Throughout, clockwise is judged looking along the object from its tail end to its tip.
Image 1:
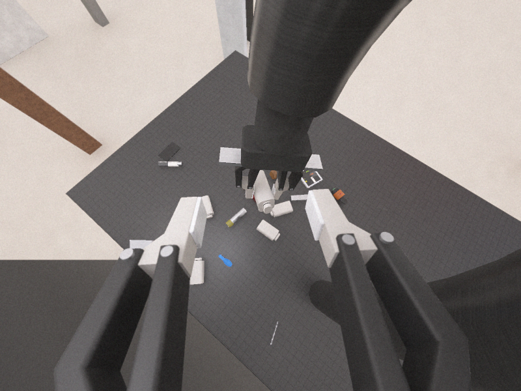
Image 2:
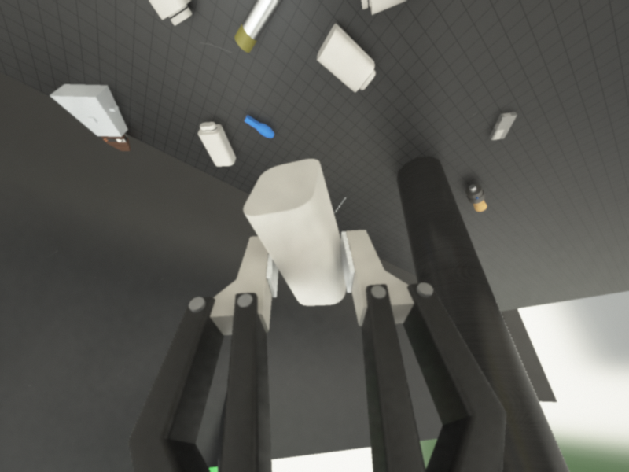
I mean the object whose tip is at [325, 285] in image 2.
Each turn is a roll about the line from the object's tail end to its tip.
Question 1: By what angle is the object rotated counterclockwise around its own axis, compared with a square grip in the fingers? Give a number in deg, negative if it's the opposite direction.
-10
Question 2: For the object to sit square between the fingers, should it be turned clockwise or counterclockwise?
counterclockwise
